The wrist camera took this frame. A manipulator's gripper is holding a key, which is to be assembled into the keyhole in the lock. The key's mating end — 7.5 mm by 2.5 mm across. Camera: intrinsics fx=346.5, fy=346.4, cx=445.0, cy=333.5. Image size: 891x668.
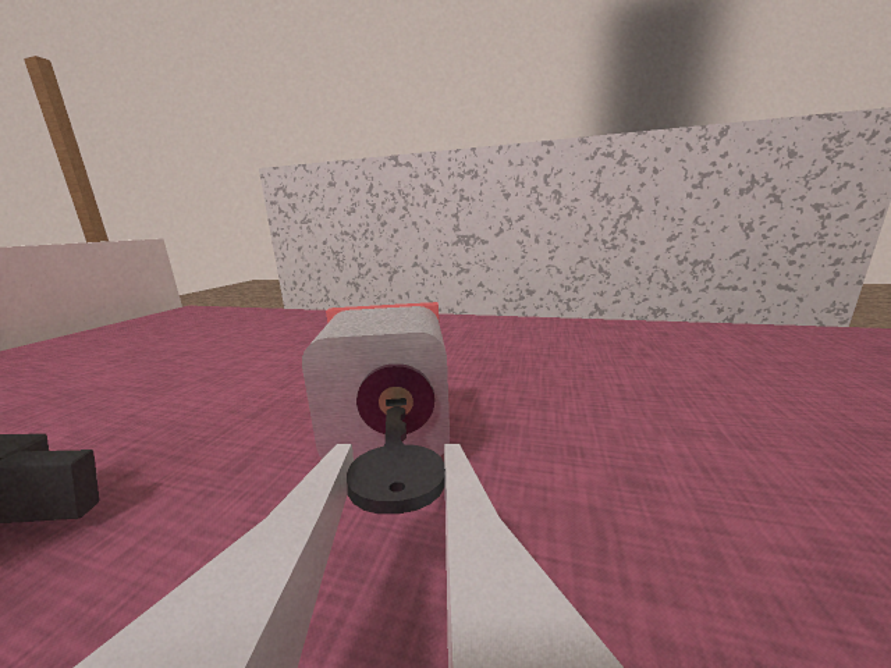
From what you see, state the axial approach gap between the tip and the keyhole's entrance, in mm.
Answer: 1 mm

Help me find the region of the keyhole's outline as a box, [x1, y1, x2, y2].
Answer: [385, 397, 406, 406]

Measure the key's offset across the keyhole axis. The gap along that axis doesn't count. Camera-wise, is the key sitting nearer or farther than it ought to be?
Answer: farther

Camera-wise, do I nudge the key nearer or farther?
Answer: nearer

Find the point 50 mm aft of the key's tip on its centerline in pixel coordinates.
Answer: (397, 489)

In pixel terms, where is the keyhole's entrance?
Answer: (396, 402)

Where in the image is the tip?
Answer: (396, 409)

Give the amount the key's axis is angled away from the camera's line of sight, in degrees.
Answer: 23°

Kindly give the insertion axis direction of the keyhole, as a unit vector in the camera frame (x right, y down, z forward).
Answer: [-0.08, -0.30, 0.95]

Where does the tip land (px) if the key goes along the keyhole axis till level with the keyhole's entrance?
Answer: (396, 407)

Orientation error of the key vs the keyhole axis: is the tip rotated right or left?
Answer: left

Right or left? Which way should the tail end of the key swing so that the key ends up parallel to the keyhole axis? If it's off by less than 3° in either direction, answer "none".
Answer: none

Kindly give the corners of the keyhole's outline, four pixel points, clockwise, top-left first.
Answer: (385, 399), (406, 397), (406, 404), (386, 406)

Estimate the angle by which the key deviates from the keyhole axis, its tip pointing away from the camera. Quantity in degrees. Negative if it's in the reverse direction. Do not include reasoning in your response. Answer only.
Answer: 7

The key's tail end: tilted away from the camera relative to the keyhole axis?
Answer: no
